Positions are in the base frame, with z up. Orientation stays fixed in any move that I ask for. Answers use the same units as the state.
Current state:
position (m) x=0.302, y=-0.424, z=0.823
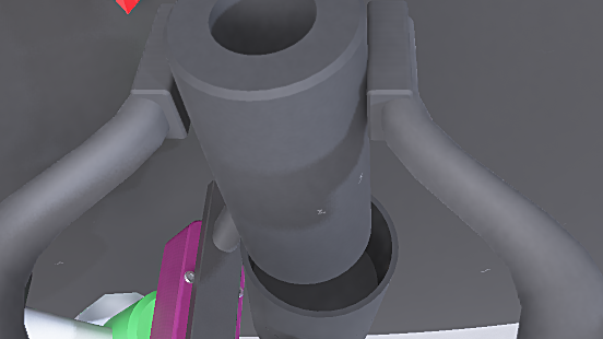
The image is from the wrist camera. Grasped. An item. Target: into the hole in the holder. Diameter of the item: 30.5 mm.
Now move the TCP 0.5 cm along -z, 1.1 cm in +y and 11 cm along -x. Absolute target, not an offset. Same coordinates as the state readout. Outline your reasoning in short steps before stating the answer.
Now at x=0.302, y=-0.424, z=0.823
Move by x=-0.110, y=0.011, z=-0.005
x: 0.302 - 0.110 = 0.192
y: -0.424 + 0.011 = -0.413
z: 0.823 - 0.005 = 0.818
Final answer: x=0.192, y=-0.413, z=0.818
